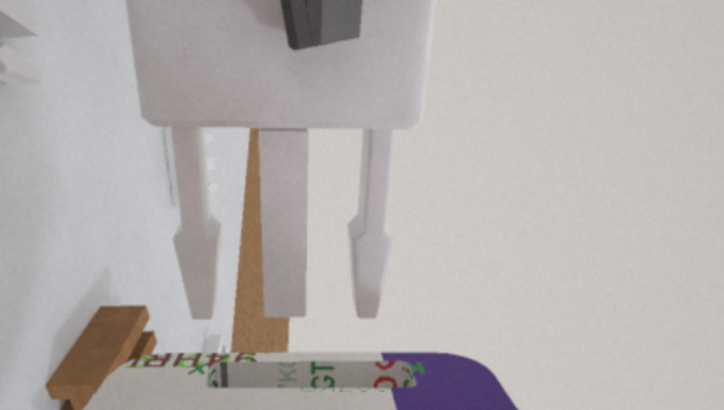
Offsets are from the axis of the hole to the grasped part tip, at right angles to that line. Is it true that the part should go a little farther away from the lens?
No

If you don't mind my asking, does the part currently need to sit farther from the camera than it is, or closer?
closer

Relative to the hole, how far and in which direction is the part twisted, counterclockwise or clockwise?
It's twisted 3° counterclockwise.

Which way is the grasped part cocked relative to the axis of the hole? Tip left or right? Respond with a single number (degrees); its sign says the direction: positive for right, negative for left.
-1

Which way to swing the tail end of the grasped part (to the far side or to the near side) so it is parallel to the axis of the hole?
Far side

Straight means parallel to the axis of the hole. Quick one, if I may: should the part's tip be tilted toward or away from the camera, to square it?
Toward

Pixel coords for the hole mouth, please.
(310,374)

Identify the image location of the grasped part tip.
(285,306)

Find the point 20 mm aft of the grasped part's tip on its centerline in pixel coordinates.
(284,183)

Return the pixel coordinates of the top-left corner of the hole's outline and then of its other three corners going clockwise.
(212,361), (408,361), (418,387), (202,388)

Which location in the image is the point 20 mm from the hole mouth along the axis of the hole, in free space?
(310,252)

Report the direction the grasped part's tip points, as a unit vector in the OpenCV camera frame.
[-0.02, 0.88, 0.48]

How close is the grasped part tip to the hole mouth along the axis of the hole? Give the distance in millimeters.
10.1 mm

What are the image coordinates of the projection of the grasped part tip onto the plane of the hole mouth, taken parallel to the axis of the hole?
(286,363)

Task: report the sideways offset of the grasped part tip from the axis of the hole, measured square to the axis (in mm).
5.5
